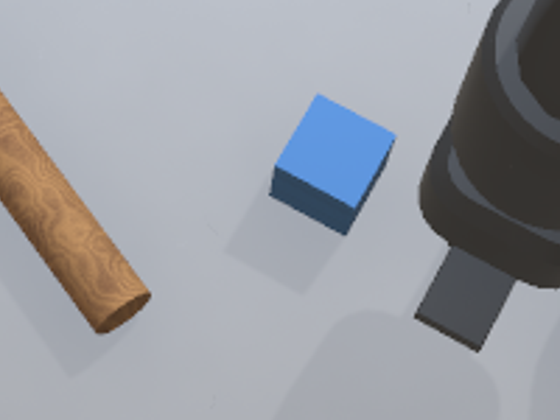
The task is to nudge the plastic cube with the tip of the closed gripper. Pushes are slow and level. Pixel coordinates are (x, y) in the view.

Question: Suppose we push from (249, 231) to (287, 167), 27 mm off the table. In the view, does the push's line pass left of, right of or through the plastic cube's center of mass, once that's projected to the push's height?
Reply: Left of it

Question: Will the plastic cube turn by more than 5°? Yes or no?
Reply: Yes
